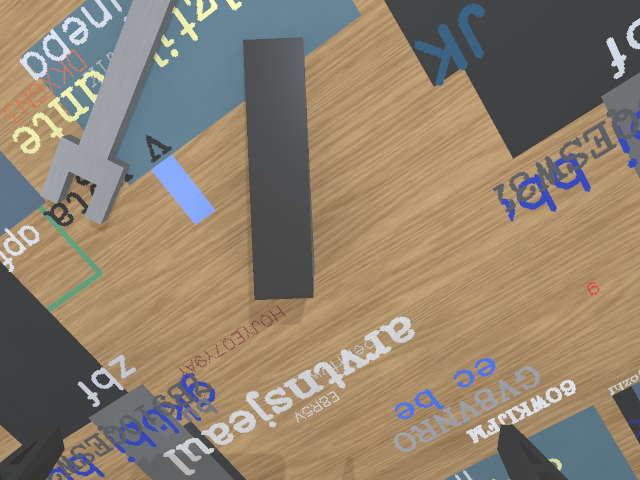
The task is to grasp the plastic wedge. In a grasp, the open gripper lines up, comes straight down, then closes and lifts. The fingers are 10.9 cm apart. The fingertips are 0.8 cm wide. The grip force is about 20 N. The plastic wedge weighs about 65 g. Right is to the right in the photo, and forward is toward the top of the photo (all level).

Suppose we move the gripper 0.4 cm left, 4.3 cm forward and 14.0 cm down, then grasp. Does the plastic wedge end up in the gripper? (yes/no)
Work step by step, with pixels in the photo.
Open fingertips: [180, 160] and [402, 160]
Their height above the table: 1.1 cm
Way in: clear.
The fingers overlap it by 1.1 cm from their tips.
Width at the pads: 2.7 cm
Once gripped, the pads press on it head-on.
Weight: about 65 g
Center of mass: [282, 200], 1.9 cm horizontally from the middle of where it's gripped
The pads can hold that.
Answer: yes
